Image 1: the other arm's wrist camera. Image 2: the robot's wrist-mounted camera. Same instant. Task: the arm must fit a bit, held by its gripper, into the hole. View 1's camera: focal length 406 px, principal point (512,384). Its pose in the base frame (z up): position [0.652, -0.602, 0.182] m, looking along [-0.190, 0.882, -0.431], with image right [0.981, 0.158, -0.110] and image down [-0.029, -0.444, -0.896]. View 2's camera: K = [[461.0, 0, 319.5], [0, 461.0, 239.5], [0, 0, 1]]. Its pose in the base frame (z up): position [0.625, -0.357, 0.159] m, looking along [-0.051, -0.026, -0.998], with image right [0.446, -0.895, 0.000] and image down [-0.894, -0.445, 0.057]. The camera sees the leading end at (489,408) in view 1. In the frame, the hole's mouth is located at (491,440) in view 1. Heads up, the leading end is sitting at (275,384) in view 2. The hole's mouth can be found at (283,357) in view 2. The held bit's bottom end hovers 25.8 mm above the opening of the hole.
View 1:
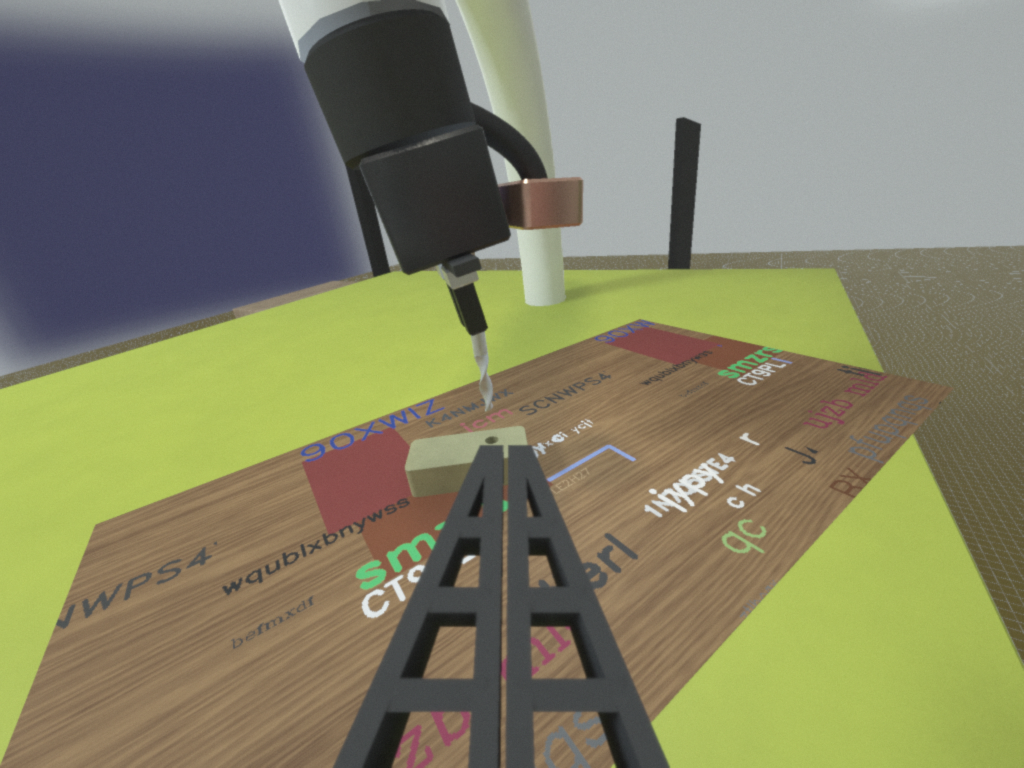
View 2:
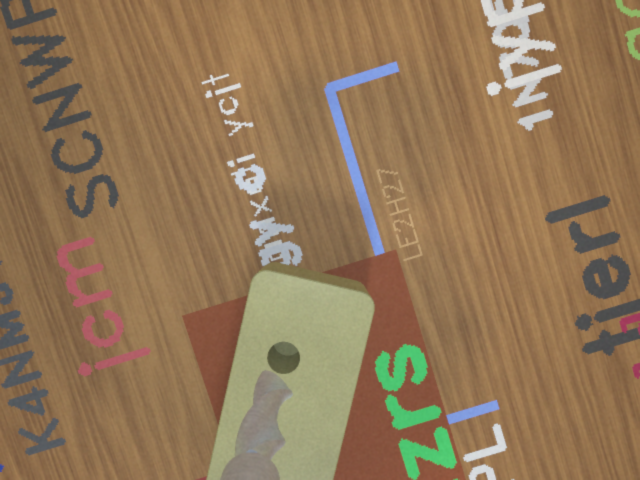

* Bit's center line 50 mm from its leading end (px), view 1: (478,339)
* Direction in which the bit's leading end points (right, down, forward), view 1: [0.11, 0.90, 0.43]
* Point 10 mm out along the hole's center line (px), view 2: (280,369)
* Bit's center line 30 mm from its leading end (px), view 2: (259,446)
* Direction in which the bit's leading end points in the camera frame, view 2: [0.00, -0.06, 1.00]
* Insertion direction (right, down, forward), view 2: [0.00, -0.06, 1.00]
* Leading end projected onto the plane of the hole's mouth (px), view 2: (283,352)
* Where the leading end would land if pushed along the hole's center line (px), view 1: (493,439)
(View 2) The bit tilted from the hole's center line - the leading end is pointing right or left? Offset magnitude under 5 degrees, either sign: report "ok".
ok
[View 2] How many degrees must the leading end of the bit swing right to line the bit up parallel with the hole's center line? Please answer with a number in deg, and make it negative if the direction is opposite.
0
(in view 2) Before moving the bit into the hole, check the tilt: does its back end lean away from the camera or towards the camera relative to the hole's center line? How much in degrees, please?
0 degrees
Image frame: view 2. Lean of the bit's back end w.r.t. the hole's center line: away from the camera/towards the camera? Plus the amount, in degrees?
0 degrees
